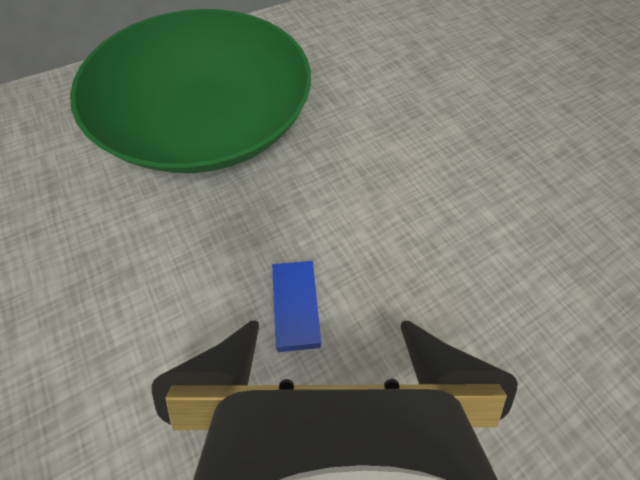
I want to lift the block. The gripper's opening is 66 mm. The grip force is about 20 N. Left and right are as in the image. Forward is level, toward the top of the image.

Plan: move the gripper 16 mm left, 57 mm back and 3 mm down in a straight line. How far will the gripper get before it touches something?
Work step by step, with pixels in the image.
Path of the gripper's tip: [330, 325] to [291, 470]
Height above the table: 34 mm to 31 mm
Nothing is in the way.
Answer: All the way
